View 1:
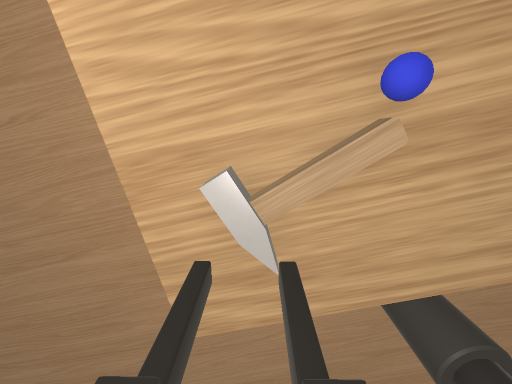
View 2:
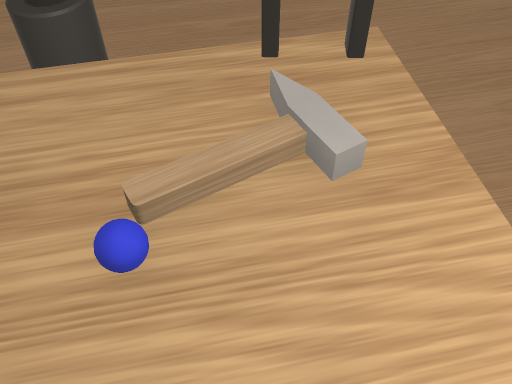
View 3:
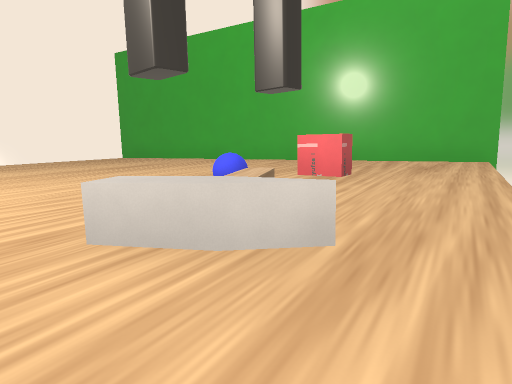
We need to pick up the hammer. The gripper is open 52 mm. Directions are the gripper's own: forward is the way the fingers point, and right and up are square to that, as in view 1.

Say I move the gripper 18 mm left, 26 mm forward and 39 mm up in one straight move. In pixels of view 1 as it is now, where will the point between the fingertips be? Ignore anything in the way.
[225, 212]

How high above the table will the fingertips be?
45 mm

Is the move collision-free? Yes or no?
Yes

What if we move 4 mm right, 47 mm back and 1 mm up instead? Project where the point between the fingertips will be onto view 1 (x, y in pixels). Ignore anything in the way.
[246, 321]

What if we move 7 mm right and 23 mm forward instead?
[255, 256]

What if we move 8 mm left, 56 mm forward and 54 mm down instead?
[241, 283]

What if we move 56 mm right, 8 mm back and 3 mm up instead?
[321, 276]

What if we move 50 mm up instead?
[244, 212]

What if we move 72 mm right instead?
[338, 273]

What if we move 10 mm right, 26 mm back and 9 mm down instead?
[258, 309]

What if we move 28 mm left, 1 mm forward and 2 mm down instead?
[210, 273]
